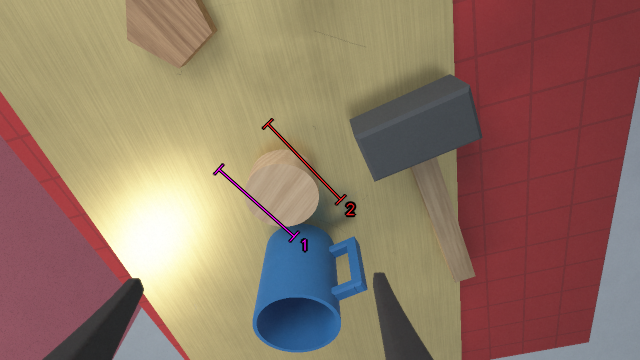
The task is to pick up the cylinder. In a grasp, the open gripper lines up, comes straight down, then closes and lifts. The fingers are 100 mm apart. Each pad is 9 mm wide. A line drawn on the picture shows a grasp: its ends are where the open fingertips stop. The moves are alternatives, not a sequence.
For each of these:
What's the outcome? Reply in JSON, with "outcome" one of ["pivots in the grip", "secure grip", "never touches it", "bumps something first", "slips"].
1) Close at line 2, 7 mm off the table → {"outcome": "slips"}
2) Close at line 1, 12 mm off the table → {"outcome": "bumps something first"}
